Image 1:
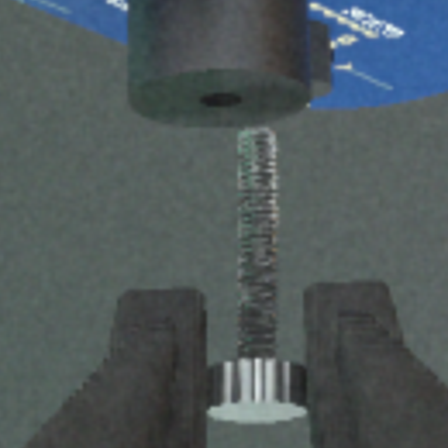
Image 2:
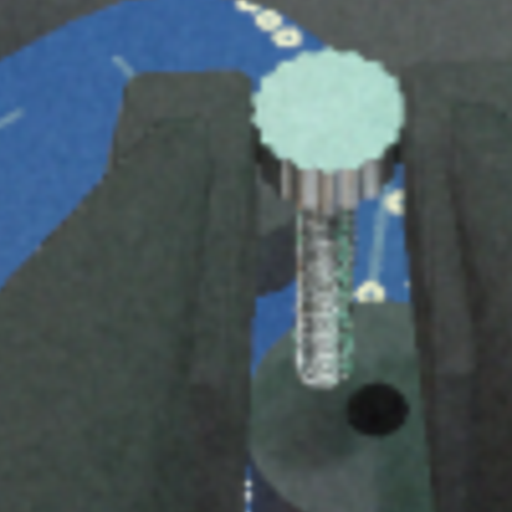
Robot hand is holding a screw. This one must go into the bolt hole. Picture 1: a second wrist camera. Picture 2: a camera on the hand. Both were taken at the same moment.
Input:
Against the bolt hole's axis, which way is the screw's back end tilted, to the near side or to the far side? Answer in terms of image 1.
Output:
Near side
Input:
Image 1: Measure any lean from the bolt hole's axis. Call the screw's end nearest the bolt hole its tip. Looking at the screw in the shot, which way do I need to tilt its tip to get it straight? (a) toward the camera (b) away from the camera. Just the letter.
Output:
a
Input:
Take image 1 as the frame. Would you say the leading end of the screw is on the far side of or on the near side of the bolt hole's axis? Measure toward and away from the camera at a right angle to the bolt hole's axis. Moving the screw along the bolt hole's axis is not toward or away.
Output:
Far side
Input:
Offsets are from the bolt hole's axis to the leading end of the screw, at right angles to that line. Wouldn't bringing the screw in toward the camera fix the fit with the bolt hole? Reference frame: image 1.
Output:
Yes
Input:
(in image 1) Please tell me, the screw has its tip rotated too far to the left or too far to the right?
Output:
Too far to the right.
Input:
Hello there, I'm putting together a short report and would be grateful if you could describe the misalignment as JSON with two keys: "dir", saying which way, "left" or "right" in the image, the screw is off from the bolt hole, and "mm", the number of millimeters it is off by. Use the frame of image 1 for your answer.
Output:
{"dir": "right", "mm": 3}
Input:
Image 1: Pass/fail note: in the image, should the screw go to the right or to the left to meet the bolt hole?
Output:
To the left
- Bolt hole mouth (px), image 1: (220, 100)
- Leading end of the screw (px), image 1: (257, 132)
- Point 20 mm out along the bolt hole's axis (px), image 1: (226, 370)
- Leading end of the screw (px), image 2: (323, 364)
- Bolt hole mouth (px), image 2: (377, 409)
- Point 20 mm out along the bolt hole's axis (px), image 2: (373, 151)
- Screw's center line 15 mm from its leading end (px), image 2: (327, 185)
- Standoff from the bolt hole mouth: 2 mm
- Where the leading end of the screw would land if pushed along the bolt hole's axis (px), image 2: (323, 391)
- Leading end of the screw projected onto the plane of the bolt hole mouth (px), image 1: (257, 104)
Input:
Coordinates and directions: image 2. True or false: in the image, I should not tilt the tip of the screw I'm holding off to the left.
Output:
True
